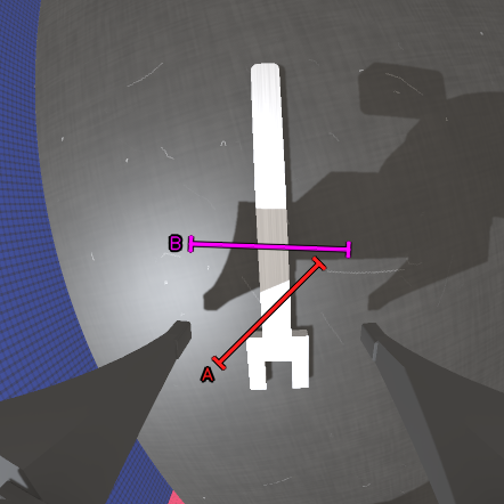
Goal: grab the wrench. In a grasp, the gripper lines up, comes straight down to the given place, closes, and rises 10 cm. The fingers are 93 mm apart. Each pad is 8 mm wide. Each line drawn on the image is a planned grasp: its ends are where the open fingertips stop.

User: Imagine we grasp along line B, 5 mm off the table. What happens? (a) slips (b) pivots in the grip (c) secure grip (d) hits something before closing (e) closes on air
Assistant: c
